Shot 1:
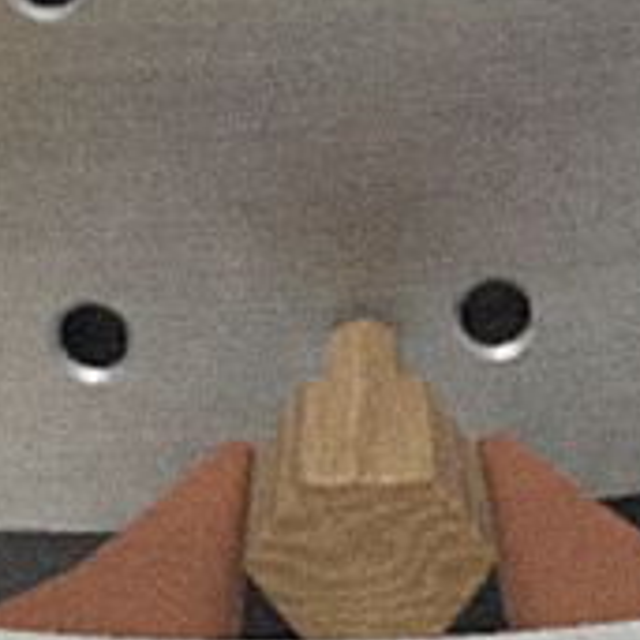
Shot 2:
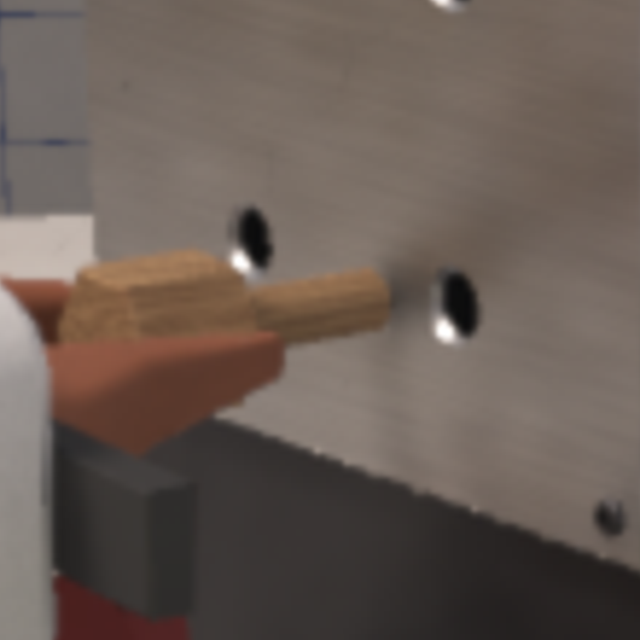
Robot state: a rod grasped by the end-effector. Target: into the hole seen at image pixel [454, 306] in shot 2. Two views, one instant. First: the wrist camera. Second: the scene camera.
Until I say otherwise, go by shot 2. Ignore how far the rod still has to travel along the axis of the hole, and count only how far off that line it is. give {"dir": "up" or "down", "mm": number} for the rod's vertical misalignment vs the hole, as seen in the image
{"dir": "up", "mm": 2.4}
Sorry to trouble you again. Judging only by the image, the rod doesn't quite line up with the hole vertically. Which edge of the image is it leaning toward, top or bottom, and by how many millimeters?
Top, 2.4 mm
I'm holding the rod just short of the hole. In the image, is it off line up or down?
up
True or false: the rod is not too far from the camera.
False
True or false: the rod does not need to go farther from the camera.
True
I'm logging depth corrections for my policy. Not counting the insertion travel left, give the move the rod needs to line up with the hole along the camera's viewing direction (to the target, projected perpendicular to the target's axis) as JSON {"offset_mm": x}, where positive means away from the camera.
{"offset_mm": -13.4}
